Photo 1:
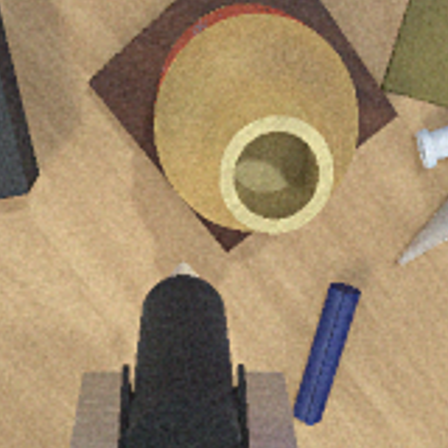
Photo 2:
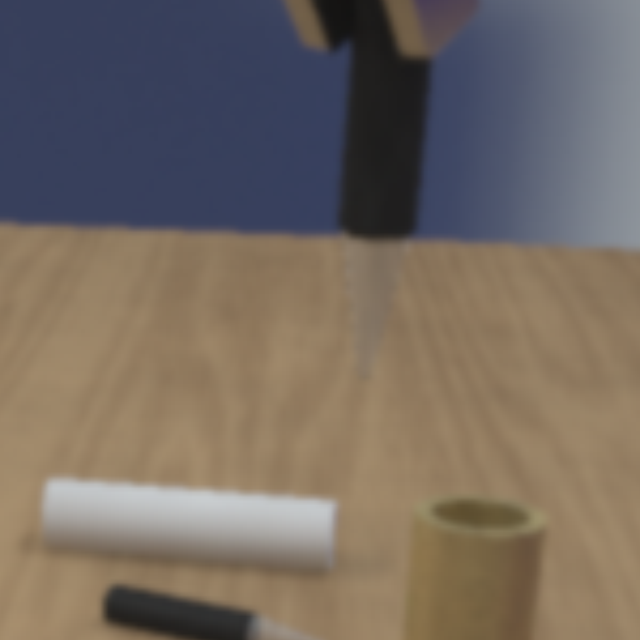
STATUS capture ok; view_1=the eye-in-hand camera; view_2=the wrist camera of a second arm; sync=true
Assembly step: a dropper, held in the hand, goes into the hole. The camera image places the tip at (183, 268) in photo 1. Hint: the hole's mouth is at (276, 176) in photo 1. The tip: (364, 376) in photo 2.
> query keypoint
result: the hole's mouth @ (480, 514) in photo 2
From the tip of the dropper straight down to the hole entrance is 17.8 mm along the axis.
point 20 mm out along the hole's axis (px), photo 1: (289, 207)
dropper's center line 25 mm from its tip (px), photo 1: (183, 329)
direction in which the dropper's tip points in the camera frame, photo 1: [-0.01, -0.48, 0.88]
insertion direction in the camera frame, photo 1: [-0.01, -0.48, 0.88]
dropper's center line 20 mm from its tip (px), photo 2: (376, 227)
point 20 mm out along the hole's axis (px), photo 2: (496, 370)
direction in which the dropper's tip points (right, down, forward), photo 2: [-0.01, 0.94, 0.35]
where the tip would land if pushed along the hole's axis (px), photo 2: (353, 502)
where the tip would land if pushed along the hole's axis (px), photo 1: (183, 235)
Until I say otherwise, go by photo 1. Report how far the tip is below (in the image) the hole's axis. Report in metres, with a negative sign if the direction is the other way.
0.0090
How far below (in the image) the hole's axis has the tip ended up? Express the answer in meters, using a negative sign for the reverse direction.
0.0090
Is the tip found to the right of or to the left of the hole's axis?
left
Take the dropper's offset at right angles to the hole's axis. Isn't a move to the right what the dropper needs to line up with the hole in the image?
Yes
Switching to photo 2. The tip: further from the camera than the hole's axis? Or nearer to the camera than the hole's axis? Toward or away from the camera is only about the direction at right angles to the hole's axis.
further
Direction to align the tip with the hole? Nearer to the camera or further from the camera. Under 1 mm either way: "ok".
ok
